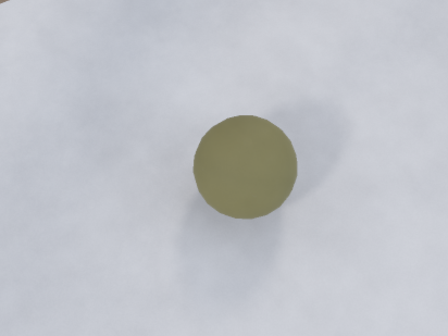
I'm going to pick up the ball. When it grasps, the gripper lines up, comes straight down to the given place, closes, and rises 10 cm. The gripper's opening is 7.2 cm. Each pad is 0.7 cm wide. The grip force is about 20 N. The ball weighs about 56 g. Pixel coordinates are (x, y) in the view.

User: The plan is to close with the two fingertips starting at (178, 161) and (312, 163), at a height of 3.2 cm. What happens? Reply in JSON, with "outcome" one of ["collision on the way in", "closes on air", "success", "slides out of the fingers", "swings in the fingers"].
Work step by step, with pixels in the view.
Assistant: Way in: clear.
The fingers overlap it by 2.4 cm from their tips.
Width at the pads: 5.4 cm
Once gripped, the pads press on it about 10° from head-on.
Weight: about 56 g
Center of mass: (245, 167), 0.1 cm horizontally from the middle of where it's gripped
The pads can hold that.
Answer: {"outcome": "success"}
